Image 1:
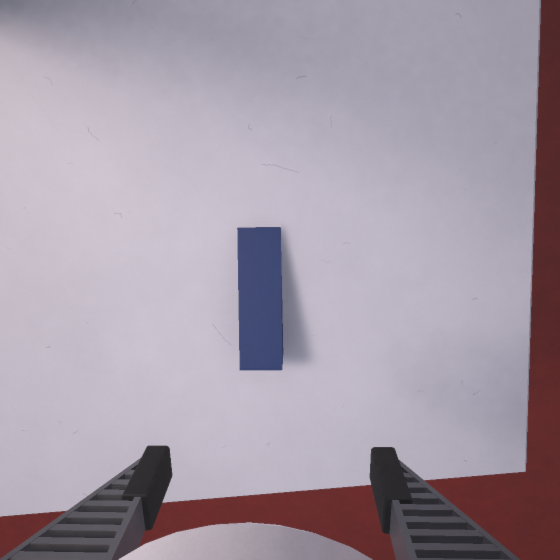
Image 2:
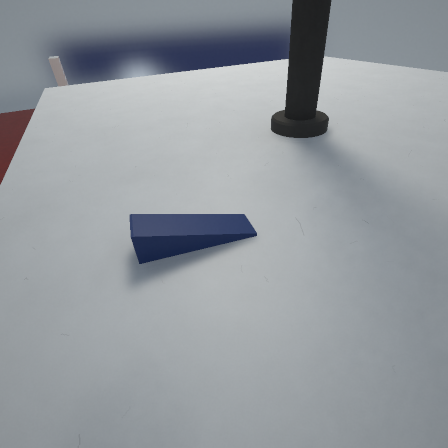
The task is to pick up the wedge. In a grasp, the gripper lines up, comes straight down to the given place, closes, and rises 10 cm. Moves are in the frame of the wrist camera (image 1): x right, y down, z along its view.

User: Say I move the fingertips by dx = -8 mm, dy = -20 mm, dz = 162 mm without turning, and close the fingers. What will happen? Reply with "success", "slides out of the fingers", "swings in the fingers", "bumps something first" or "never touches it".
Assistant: success
